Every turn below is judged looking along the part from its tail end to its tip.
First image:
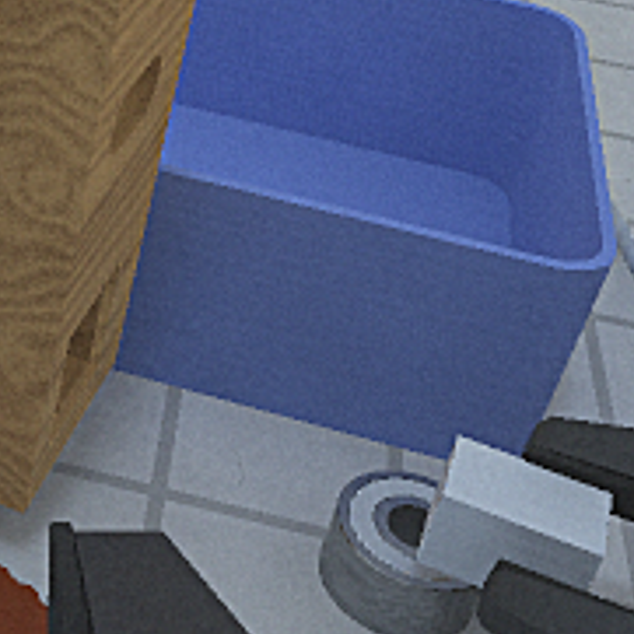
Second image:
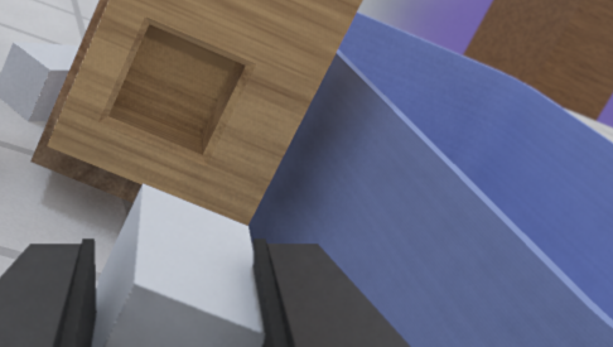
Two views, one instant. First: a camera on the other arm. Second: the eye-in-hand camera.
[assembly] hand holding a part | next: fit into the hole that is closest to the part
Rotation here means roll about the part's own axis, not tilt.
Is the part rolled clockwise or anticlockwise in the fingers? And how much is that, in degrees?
clockwise, 24°
